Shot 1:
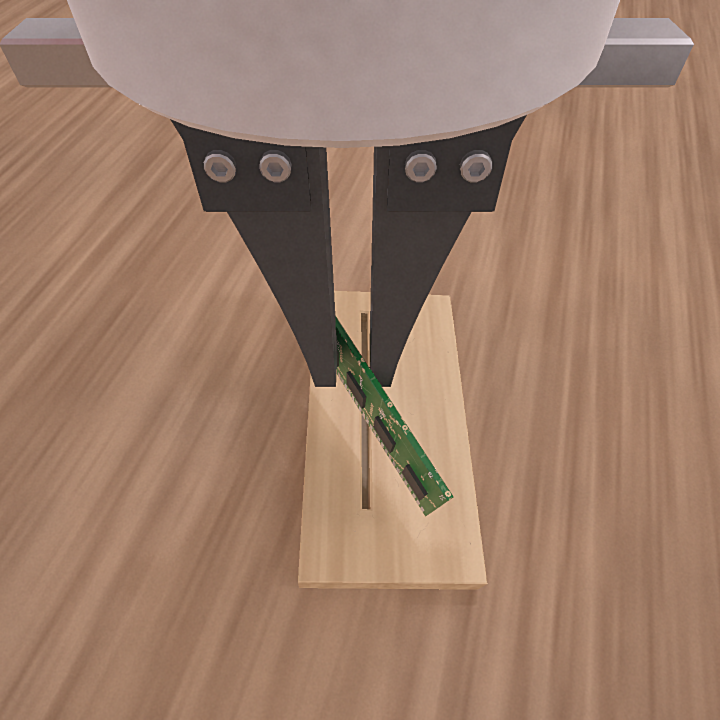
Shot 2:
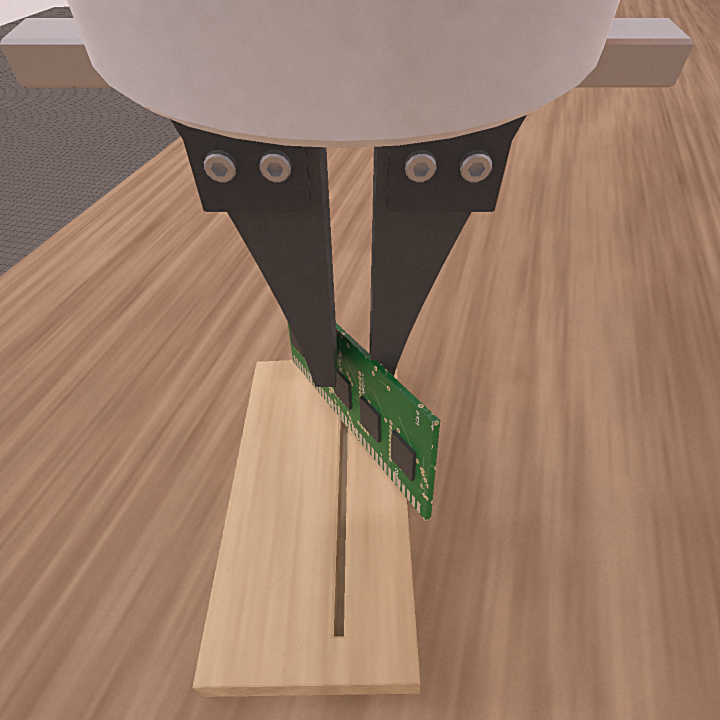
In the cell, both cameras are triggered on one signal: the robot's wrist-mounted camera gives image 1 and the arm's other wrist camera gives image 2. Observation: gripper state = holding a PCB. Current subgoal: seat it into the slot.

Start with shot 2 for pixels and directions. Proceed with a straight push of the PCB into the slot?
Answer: No. Swing the PCB's back end 4° left and 9° closer to the camera, pivoting on its bottom. Turn it 31° clockwise, as seen from its back end. Move the PCB 5.4 mm left and 10.9 mm closer to the camera. Then push it straight in.

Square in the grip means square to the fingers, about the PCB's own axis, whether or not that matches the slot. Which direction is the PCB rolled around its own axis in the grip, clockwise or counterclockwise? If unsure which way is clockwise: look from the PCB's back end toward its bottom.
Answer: Counterclockwise

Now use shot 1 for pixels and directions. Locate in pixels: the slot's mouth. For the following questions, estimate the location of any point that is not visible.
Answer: [365, 398]

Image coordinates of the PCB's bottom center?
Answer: [358, 403]

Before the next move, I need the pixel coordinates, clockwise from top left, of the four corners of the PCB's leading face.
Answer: [299, 313], [303, 311], [427, 508], [422, 511]

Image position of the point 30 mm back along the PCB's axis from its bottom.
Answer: [361, 363]

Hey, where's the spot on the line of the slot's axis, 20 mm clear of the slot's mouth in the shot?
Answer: [370, 367]

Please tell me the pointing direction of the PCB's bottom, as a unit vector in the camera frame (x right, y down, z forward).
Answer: [-0.03, 0.40, 0.92]

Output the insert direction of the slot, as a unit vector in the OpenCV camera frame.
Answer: [-0.07, 0.54, 0.84]

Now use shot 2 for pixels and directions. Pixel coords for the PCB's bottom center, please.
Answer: [349, 426]

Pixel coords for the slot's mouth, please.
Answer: [342, 496]

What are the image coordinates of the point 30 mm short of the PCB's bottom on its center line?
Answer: [344, 338]

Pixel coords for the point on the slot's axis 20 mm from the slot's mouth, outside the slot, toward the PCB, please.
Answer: [335, 459]

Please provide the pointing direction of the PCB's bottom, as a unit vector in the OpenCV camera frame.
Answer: [0.03, 0.80, 0.60]

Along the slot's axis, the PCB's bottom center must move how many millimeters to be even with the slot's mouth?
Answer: 18.5 mm

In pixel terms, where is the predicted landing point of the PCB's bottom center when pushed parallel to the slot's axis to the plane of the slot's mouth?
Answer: [354, 461]

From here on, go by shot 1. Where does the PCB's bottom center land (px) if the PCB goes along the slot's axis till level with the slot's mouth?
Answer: [354, 430]
